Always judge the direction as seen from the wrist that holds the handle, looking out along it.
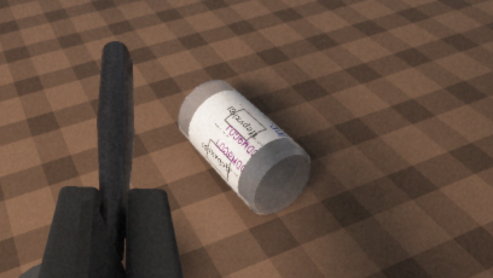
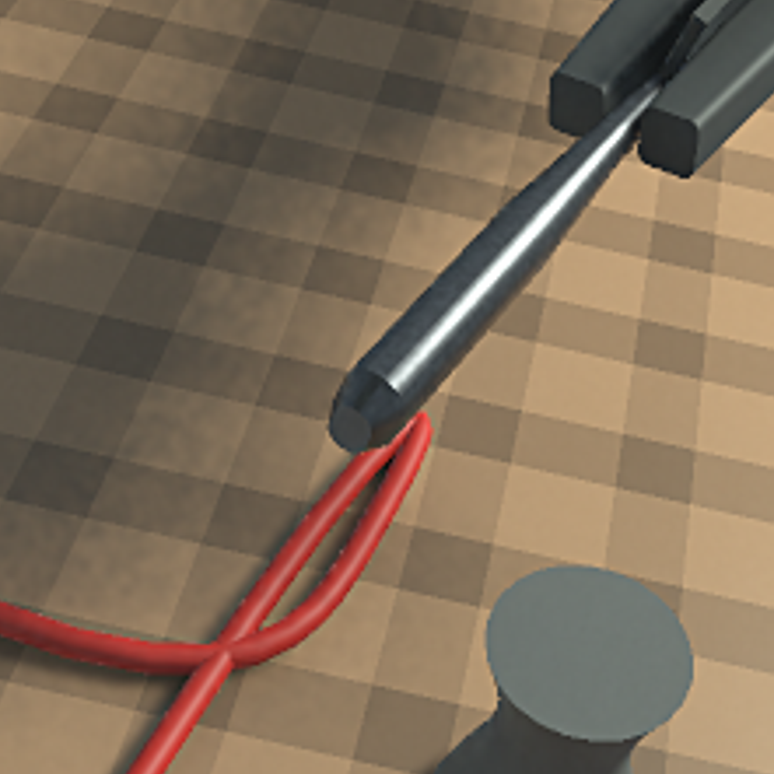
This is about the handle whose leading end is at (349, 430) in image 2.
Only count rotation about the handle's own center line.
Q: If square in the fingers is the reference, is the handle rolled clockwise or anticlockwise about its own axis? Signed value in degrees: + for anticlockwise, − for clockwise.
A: 19.9
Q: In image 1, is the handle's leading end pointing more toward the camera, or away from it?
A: away
